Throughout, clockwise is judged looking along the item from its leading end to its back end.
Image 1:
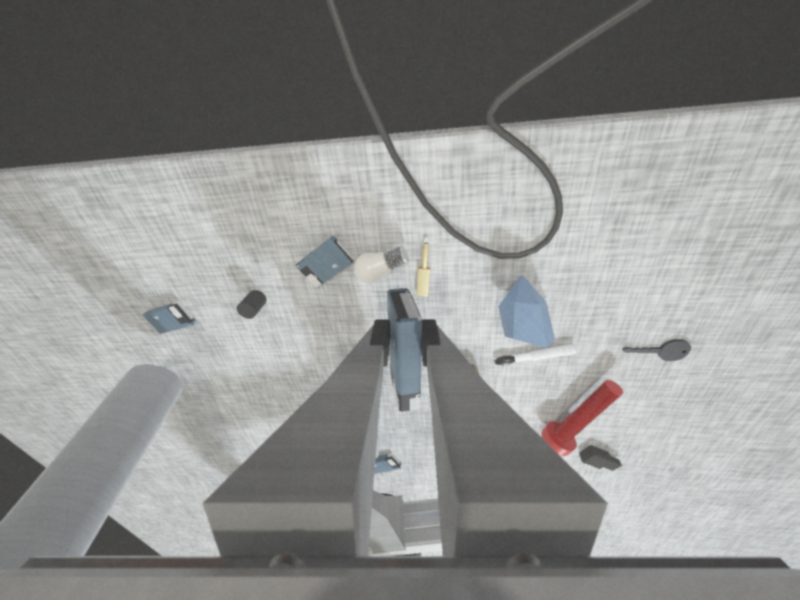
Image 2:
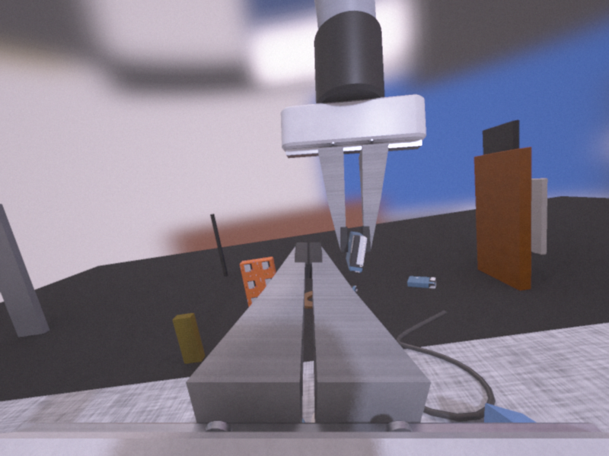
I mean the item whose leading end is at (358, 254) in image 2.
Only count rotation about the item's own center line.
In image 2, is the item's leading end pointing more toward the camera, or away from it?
toward
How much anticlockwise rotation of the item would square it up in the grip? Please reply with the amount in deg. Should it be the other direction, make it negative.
10
